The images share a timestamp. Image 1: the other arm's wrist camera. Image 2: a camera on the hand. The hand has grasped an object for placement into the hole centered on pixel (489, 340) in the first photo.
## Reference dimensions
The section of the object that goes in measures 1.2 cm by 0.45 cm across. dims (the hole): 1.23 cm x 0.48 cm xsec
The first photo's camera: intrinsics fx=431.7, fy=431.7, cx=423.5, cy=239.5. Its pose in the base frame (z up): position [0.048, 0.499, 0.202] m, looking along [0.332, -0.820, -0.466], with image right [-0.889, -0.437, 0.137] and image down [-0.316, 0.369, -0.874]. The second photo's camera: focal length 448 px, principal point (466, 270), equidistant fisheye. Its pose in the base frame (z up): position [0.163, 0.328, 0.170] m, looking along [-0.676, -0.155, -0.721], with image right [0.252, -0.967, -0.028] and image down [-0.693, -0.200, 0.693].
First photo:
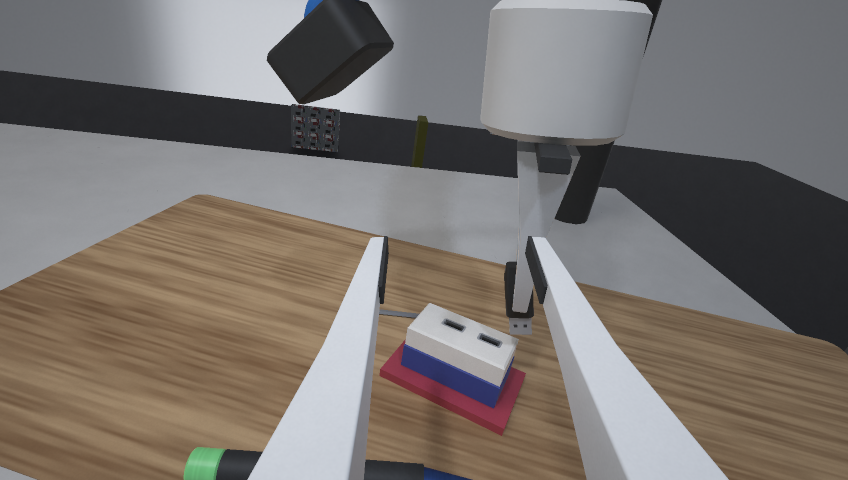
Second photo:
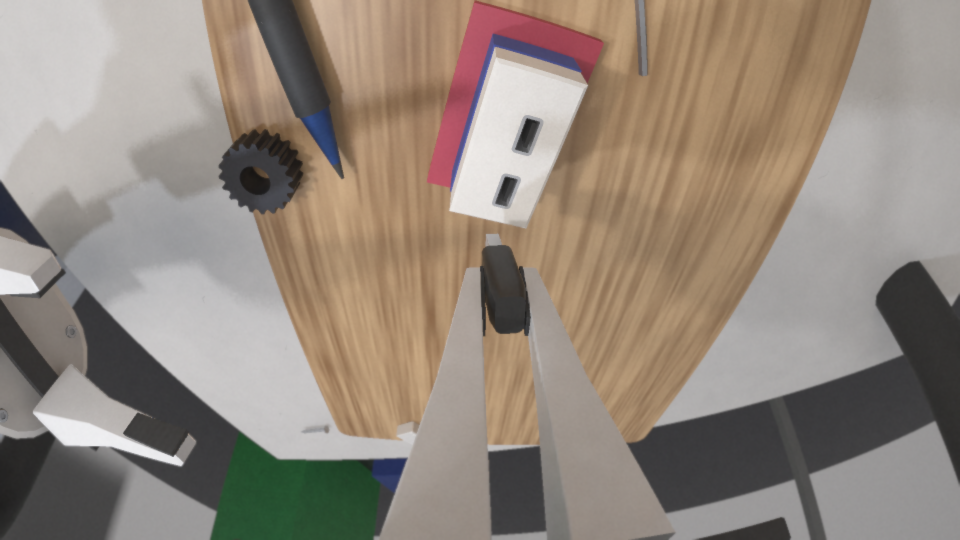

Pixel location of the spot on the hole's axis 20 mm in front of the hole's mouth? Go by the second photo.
(508, 226)
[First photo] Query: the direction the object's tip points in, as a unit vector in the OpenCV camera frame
[0.11, 0.94, 0.33]
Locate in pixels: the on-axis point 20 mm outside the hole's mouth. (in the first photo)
(497, 313)
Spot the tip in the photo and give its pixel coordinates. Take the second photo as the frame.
(491, 249)
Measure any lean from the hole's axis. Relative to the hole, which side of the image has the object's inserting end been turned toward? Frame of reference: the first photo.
Right
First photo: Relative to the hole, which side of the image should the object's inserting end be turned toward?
Left
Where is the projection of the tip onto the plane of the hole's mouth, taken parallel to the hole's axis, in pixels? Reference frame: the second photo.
(491, 224)
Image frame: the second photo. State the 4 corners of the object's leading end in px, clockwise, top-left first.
(485, 233), (498, 233), (497, 264), (485, 264)
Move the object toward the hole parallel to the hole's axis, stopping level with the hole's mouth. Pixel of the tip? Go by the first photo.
(514, 351)
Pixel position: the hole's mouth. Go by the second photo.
(506, 191)
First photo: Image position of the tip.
(520, 332)
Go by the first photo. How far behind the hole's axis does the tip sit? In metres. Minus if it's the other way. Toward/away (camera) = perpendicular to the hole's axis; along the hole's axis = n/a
-0.0026
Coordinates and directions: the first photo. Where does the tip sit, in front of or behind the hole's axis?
in front
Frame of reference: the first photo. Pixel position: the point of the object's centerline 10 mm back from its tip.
(520, 317)
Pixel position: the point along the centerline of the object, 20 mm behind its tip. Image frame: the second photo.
(499, 276)
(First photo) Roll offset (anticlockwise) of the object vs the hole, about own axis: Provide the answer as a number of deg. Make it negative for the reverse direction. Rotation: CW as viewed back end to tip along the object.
15
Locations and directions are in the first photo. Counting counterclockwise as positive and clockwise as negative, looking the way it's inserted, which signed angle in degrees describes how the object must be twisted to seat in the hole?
-15°
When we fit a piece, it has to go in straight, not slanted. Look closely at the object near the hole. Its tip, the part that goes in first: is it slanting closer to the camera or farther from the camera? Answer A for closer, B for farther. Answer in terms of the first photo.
A
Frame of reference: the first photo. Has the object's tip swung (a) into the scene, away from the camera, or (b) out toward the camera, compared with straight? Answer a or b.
b
